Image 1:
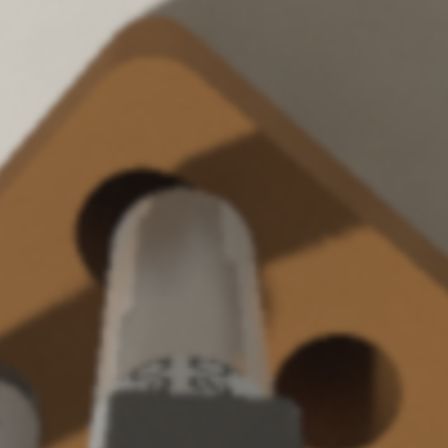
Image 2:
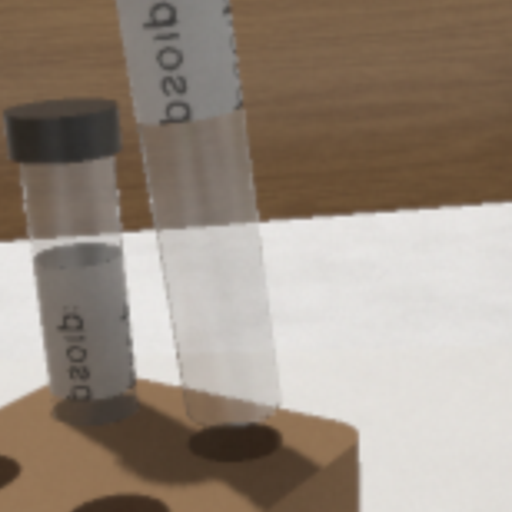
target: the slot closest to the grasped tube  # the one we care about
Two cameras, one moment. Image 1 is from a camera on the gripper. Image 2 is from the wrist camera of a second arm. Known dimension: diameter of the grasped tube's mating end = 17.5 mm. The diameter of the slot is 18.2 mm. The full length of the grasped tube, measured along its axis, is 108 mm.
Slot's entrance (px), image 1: (143, 234)
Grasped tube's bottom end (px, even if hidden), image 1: (182, 252)
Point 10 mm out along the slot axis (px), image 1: (142, 253)
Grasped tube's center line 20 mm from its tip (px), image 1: (183, 310)
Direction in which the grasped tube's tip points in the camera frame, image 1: [-0.01, -0.39, 0.92]
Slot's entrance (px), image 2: (235, 441)
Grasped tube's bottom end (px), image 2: (234, 410)
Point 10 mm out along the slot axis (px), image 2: (232, 392)
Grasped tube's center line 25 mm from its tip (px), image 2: (214, 278)
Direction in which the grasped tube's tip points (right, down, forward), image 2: [0.13, 0.89, 0.43]
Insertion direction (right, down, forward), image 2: [0.05, 0.90, 0.43]
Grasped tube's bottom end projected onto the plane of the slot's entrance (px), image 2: (237, 452)
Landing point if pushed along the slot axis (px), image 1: (181, 236)
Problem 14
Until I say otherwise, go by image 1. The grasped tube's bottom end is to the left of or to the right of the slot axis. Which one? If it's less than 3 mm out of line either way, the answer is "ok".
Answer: Right
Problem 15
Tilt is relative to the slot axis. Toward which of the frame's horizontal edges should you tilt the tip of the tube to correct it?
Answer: Toward the bottom edge
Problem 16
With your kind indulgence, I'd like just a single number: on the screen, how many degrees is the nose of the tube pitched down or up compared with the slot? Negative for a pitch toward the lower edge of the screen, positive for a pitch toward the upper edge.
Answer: +5°
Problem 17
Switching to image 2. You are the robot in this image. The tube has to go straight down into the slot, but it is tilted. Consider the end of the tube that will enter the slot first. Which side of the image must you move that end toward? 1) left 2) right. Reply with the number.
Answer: 1
